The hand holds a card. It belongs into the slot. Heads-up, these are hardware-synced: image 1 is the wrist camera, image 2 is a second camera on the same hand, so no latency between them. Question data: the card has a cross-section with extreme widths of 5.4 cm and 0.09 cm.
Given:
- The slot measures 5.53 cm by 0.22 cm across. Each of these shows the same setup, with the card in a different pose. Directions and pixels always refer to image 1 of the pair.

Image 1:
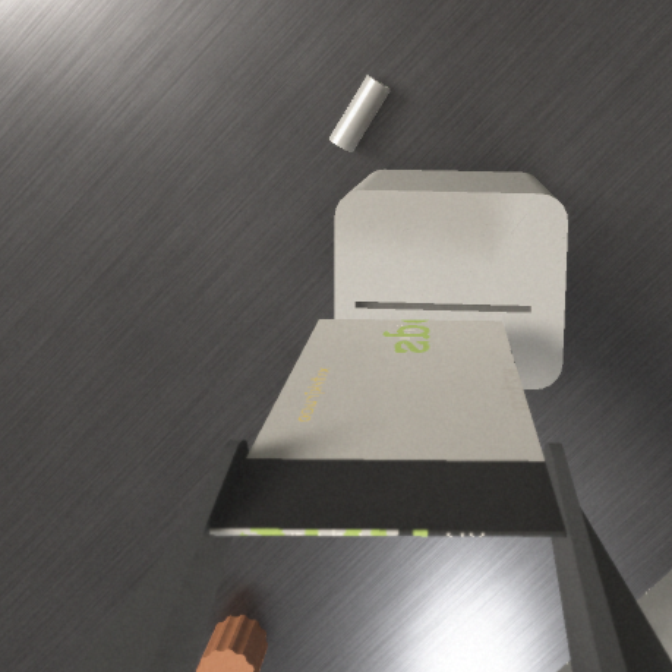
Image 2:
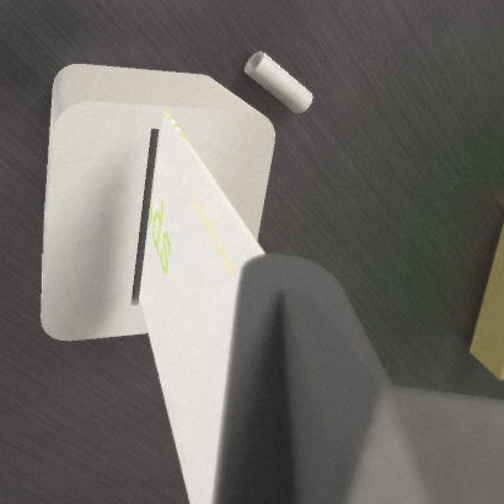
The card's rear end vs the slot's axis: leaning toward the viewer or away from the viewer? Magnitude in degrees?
0 deg
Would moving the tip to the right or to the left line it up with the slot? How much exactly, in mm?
Right, 9.0 mm
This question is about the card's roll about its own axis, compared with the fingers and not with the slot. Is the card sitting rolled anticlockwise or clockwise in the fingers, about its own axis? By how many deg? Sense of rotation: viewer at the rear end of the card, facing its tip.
0 deg
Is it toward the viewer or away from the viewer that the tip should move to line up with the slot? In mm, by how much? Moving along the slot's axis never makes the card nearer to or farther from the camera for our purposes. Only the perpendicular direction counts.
Toward, 1.8 mm
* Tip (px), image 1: (411, 321)
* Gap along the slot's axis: 10.8 mm

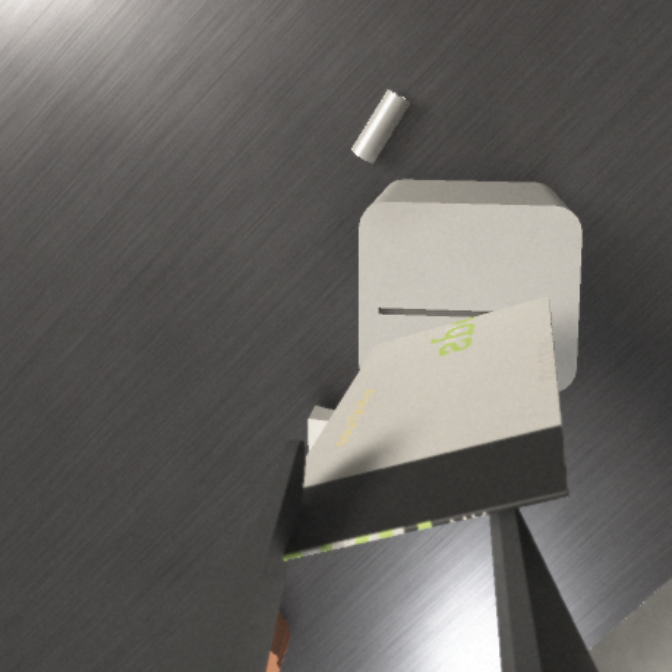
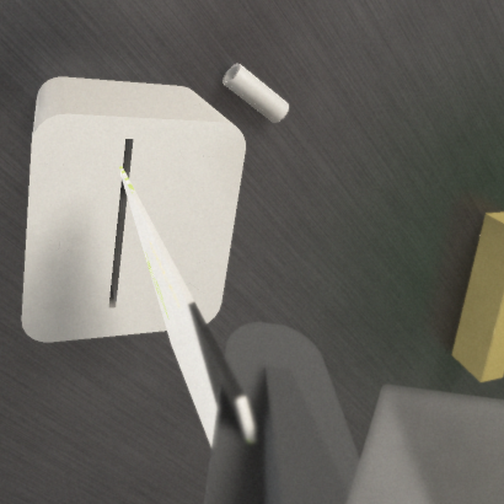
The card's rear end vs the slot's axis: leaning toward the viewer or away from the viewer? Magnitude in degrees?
0 deg
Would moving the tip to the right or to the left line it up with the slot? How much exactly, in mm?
Right, 0.4 mm
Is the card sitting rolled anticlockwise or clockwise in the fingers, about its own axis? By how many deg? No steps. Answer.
Anticlockwise, 20 deg
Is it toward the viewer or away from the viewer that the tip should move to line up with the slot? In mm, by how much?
Away, 4.7 mm
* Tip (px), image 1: (460, 322)
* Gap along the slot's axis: 19.4 mm
